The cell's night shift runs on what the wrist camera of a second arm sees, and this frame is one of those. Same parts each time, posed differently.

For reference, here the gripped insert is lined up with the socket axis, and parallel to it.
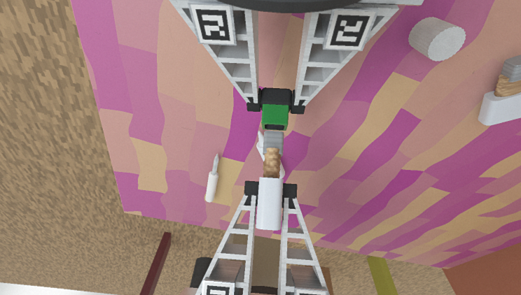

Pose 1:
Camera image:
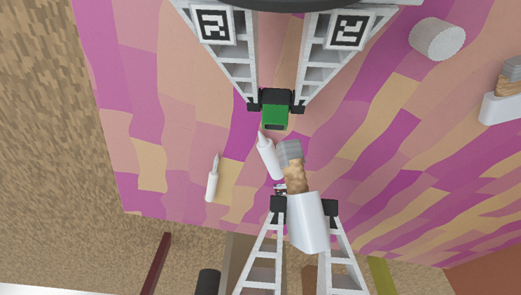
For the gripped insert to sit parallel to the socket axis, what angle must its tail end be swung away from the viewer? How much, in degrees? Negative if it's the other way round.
0
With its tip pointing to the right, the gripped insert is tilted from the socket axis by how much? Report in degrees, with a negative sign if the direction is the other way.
-14
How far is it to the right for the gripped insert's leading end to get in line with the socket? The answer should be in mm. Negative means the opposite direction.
-8.9
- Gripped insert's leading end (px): x=287, y=142

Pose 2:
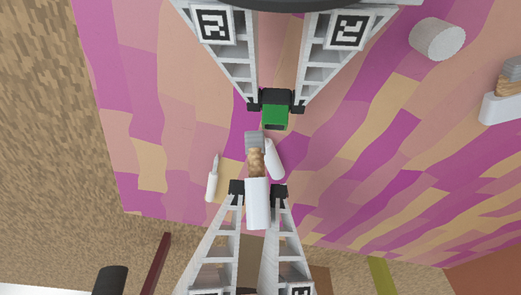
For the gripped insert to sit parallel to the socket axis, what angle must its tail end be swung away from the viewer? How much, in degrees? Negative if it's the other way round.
+1
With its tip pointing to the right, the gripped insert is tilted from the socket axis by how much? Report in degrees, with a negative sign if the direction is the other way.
-8
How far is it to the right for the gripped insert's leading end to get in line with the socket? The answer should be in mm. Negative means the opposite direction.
+13.1
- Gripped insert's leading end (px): x=254, y=133

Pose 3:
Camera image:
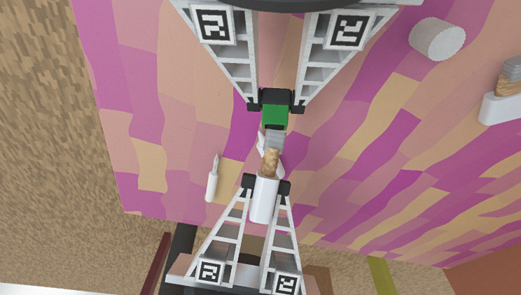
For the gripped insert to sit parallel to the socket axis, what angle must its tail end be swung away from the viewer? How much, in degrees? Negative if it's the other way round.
-13
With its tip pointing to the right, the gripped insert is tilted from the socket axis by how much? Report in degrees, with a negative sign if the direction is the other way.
+8
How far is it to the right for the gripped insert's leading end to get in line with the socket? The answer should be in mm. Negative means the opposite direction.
-1.5
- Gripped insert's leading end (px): x=276, y=130

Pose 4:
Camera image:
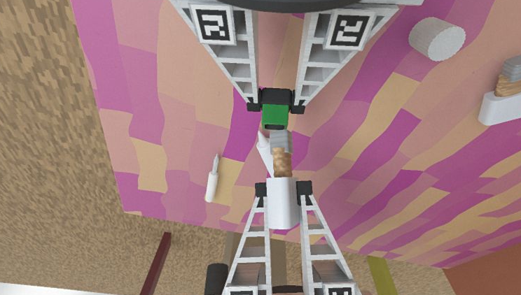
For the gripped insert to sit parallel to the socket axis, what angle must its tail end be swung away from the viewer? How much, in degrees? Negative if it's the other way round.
0
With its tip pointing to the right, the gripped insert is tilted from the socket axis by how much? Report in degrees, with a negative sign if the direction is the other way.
-6
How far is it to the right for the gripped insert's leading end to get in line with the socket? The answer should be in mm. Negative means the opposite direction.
-4.5
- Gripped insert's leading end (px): x=280, y=132

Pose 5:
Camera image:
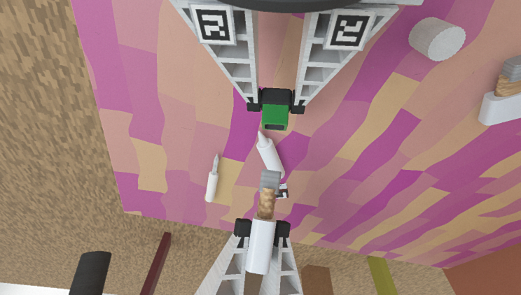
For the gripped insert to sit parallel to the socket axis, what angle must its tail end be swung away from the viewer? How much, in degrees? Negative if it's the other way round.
0
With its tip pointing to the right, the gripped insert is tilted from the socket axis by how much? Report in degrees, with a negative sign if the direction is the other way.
+5
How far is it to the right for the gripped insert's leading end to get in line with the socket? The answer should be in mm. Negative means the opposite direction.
0.0
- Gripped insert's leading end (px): x=271, y=170

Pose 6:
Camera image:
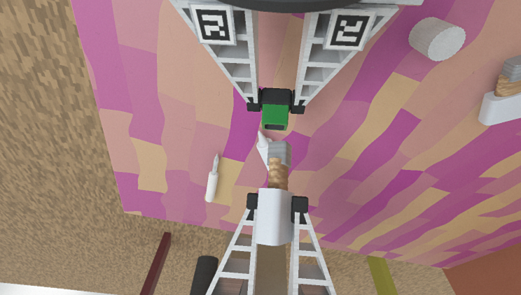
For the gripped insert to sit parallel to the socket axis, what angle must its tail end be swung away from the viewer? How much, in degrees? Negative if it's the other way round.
+7
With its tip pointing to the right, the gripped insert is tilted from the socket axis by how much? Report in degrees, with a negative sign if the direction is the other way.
0
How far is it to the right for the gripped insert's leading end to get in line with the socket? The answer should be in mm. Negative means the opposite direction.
-4.5
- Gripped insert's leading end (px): x=280, y=144
